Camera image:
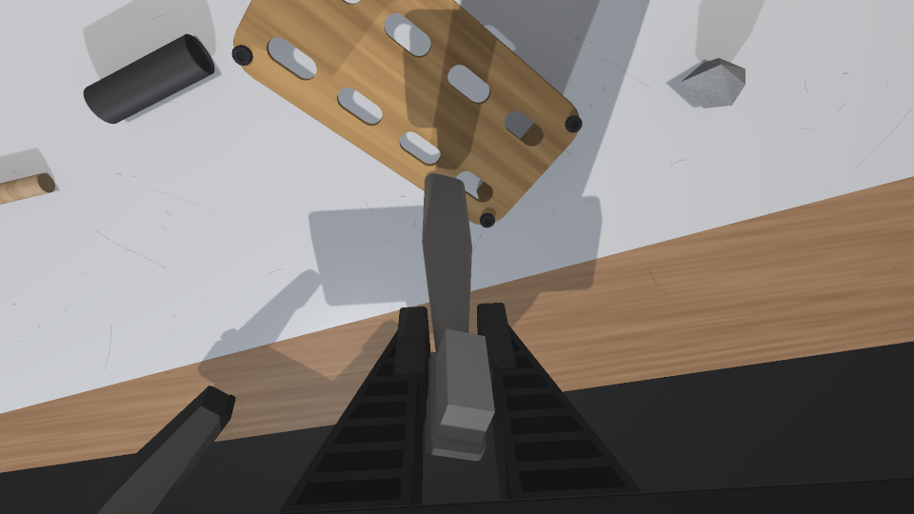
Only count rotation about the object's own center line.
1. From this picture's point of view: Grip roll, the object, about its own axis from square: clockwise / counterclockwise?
Clockwise
